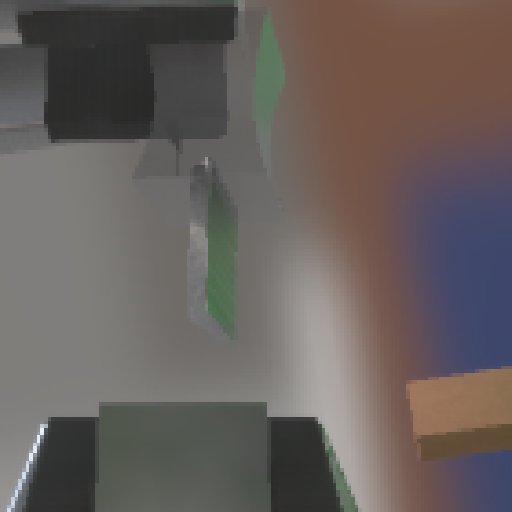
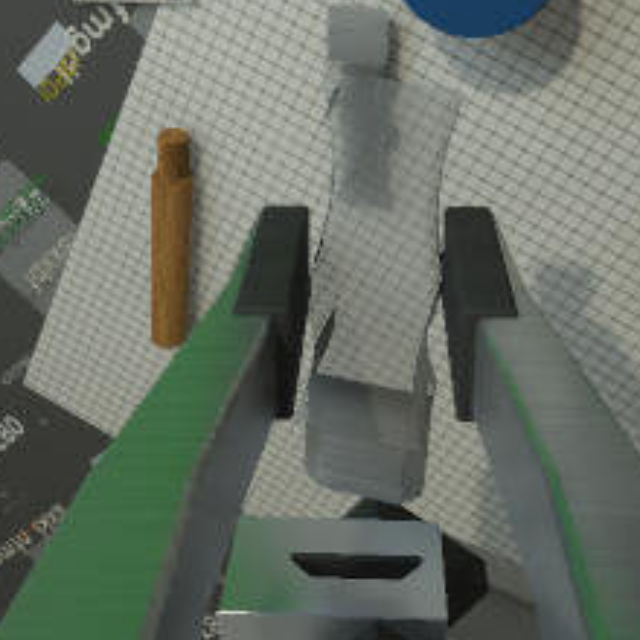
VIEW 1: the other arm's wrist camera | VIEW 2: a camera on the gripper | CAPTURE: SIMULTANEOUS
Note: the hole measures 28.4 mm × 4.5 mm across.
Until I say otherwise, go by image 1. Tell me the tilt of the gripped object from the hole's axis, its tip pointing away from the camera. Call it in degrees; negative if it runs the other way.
2

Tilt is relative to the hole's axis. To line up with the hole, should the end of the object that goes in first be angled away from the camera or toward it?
toward

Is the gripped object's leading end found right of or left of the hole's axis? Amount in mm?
right, 5.3 mm

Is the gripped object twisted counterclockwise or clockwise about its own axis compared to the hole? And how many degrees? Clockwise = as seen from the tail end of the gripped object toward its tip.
clockwise, 12 deg
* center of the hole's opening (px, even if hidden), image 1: (179, 422)
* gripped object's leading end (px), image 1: (210, 328)
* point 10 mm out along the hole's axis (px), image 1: (179, 363)
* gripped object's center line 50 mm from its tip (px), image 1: (216, 67)
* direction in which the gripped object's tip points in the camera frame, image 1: [-0.03, 0.95, -0.31]
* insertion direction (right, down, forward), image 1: [0.00, 0.94, -0.34]
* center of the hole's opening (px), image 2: (356, 566)
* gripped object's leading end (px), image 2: (360, 489)
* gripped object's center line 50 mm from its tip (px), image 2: (376, 291)
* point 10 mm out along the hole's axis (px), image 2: (357, 530)
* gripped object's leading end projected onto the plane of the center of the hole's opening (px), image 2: (357, 546)
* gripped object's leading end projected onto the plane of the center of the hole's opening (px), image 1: (211, 422)
